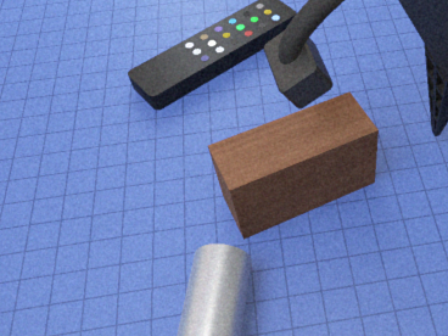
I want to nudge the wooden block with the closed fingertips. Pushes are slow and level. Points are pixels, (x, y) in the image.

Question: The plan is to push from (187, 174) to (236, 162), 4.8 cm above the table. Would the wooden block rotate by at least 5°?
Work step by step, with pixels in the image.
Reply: In the image, it goes mostly right.
The center of mass is at (296, 165). Projected to the push's height, it's at (295, 149).
The push's line passes through the center of mass.
Pushing right, through the center of mass, slides it with almost no turn.
Answer: No.
